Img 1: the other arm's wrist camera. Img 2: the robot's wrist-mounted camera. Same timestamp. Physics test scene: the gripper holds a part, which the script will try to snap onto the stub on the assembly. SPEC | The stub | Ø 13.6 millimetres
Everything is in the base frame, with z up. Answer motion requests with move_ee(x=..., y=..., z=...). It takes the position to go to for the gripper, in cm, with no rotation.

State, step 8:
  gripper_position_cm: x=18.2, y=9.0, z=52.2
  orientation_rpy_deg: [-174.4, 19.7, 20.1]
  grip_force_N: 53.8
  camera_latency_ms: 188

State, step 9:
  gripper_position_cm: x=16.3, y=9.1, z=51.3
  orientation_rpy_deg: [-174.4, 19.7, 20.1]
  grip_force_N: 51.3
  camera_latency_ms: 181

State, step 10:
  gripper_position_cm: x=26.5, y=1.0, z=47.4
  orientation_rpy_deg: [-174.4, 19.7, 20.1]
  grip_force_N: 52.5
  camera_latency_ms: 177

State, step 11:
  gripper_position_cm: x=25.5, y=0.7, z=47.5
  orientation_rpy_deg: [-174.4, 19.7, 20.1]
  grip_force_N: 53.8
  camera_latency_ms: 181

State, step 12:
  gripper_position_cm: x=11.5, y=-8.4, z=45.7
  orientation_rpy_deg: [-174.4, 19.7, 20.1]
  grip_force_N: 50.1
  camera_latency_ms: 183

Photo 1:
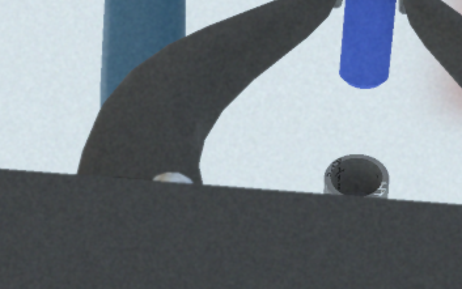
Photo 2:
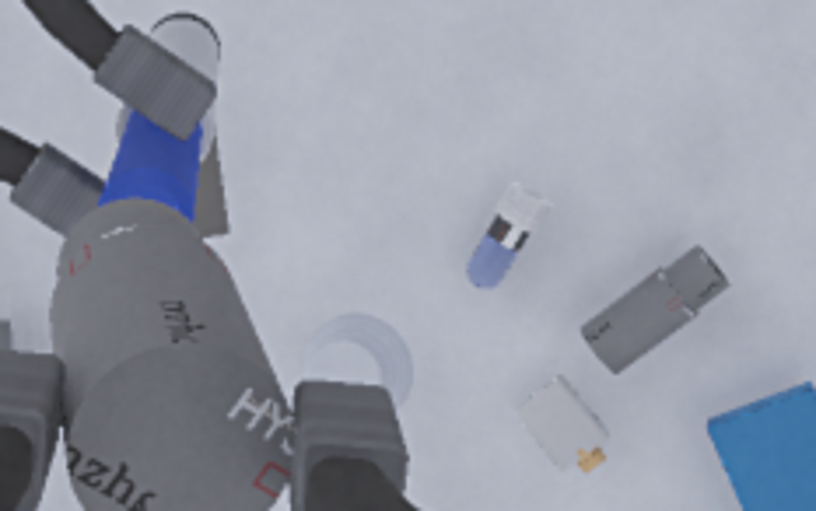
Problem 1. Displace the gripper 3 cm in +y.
move_ee(x=11.5, y=-5.4, z=45.7)
